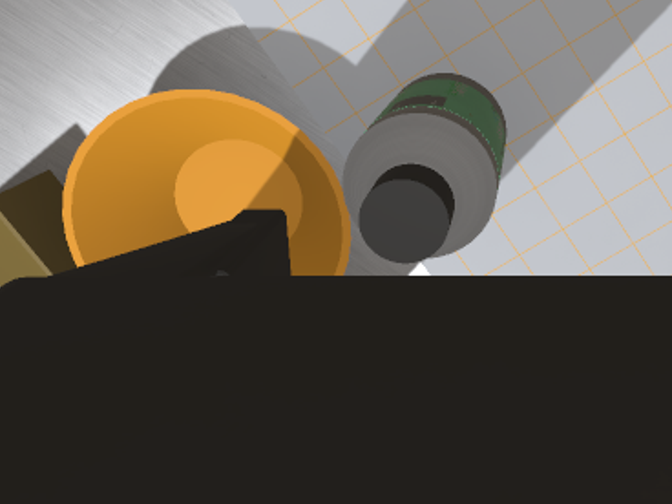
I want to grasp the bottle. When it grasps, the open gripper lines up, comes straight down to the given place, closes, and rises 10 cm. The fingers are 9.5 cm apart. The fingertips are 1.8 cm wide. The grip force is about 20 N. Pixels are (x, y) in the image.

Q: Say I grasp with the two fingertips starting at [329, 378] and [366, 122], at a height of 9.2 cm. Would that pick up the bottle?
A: No
